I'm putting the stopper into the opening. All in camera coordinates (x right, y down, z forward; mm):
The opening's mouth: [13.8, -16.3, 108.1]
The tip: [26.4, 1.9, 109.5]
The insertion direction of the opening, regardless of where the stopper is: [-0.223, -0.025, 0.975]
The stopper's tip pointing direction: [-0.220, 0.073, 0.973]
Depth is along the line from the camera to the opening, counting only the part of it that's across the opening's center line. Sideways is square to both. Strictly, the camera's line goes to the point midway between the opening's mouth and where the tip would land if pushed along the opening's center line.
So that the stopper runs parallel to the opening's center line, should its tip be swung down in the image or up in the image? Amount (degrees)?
6° up

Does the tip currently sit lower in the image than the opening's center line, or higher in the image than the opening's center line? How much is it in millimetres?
19 mm lower

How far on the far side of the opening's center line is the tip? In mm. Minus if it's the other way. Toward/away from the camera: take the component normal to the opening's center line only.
11
